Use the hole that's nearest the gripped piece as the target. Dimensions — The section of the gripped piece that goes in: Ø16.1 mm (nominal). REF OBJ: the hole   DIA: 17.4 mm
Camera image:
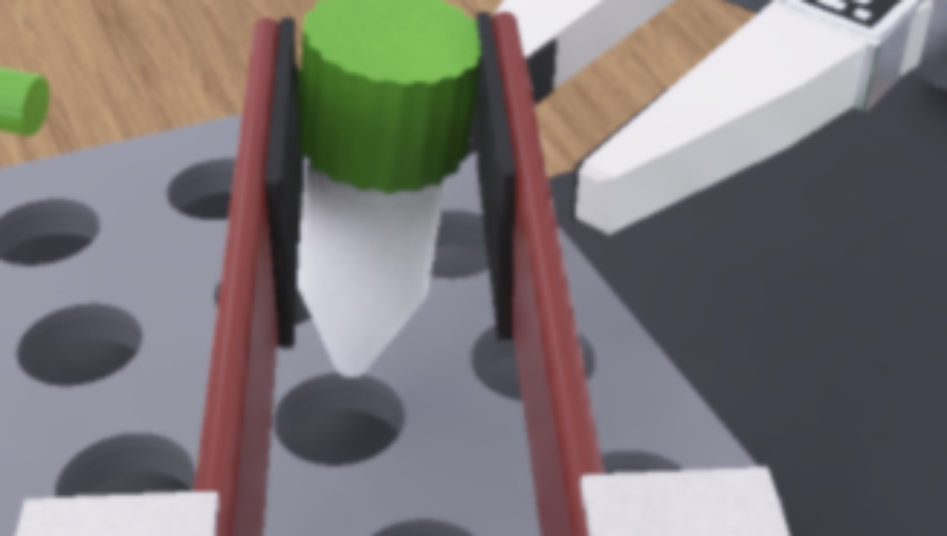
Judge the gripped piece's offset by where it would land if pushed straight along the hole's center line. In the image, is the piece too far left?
No

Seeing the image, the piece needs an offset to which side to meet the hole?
The left

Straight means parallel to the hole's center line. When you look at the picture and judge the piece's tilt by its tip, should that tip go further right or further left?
The tip should go further right.

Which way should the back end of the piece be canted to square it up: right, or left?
It should be canted left.

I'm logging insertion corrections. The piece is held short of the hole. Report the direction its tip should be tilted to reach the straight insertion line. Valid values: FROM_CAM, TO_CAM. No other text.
TO_CAM

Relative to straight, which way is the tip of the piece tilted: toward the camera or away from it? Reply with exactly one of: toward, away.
away

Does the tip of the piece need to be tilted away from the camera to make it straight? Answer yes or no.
no

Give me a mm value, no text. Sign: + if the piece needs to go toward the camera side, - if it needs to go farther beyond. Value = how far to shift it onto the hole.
-2.2

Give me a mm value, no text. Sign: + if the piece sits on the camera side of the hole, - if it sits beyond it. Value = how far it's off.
2.2

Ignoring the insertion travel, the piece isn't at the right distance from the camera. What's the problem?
It's too close to the camera.
